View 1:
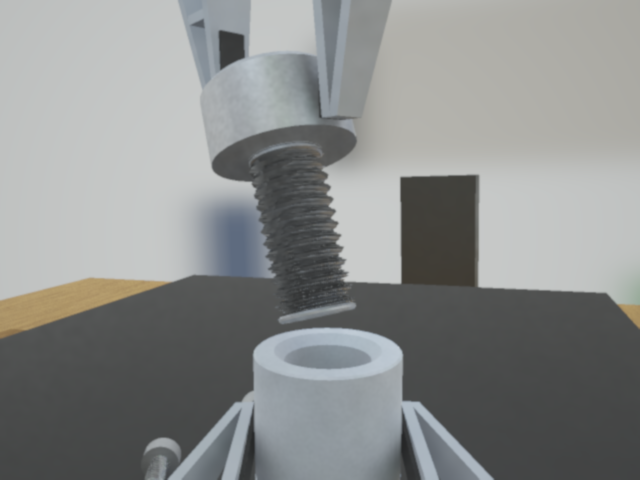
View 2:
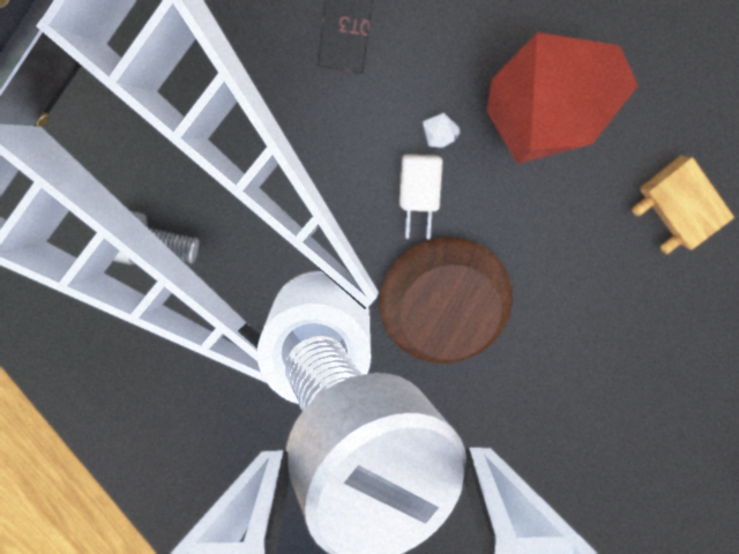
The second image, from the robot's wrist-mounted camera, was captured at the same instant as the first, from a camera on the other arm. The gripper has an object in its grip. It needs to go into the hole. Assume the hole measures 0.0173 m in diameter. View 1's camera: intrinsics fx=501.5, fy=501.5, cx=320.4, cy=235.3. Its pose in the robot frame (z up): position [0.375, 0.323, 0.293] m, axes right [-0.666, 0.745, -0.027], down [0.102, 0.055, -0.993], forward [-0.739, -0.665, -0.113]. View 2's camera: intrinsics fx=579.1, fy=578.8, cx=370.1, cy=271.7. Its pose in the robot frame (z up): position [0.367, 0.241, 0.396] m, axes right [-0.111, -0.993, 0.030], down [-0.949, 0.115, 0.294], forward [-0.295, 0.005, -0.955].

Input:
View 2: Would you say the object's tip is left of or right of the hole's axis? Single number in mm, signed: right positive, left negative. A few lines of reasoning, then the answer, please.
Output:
Tip at [315, 363], hole at [313, 357]
Gap along the axis ≈ 6.8 mm
Pushed straight in, it lands at [317, 351]
Its miss has a component of 2.3 px right
Scale that way ≈ 3.89 px/mm
Offset = 2.3 / 3.89 = 0.6 mm
Final answer: 0.6
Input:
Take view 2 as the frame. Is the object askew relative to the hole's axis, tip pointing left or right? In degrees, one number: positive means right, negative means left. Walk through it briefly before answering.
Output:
Tip at [315, 363]
30 mm back along its center line: [356, 432]
If it were straight, that would be at [303, 433]
The difference has a component of 51.9 px right
At about 5.03 px/mm, that's 51.9 / 5.03 = 10.3 mm
Its tail end leans asin(10.3 / 30) = 20° that way, so its tip points left
Final answer: -20
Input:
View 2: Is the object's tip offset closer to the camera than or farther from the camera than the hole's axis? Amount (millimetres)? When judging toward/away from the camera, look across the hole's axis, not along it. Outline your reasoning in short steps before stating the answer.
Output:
View 2: tip at [315, 363], hole at [313, 357]
View 1: tip at [318, 316], hole at [327, 349]
Let g be the gap along the axis, d the offset away from view 2's camera, and s the offset to the right in view 2
s ≈ 0.6 mm
In view 2 it looks 1.4 mm out along the axis: 0.45 g + 0.89 d = 1.4
In view 1 it looks 6.3 mm out along the axis: 0.95 g + 0.17 d + 0.28 s = 6.3
Solving: g = 6.8 mm, d = -1.9 mm
Final answer: 1.9 mm closer
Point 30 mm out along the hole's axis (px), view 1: [327, 197]
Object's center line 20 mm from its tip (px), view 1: [297, 218]
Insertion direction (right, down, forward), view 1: [0.00, 0.99, 0.11]
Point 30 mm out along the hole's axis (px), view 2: [302, 422]
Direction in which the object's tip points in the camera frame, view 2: [-0.36, -0.33, 0.88]
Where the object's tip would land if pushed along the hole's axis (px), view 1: [318, 349]
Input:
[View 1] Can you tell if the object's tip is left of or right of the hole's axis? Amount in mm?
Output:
1.9 mm left
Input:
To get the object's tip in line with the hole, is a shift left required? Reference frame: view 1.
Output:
No
